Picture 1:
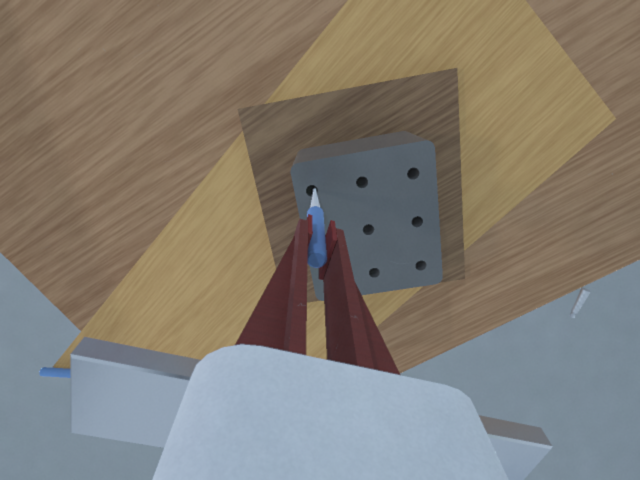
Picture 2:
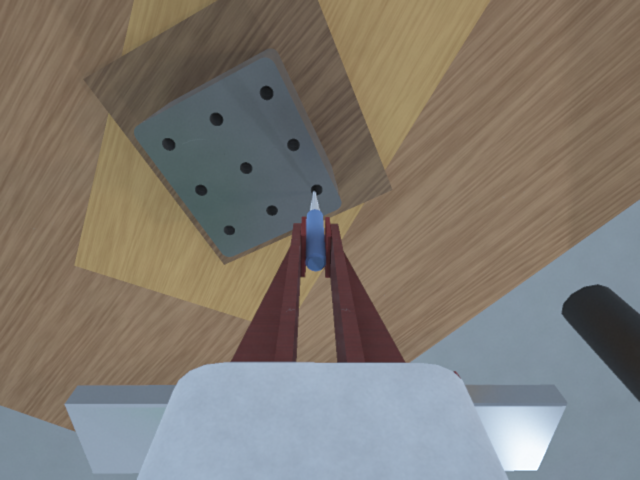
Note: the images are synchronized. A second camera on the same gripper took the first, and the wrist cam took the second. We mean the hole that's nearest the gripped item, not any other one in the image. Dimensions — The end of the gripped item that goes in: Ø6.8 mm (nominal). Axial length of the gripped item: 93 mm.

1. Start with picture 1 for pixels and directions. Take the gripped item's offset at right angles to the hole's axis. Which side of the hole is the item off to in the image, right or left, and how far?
Right, 1.9 mm
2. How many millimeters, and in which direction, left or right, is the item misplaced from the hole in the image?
1.9 mm, right
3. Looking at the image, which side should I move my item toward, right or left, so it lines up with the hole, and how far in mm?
Left, 1.9 mm
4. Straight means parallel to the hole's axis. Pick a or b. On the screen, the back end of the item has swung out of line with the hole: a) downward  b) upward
a
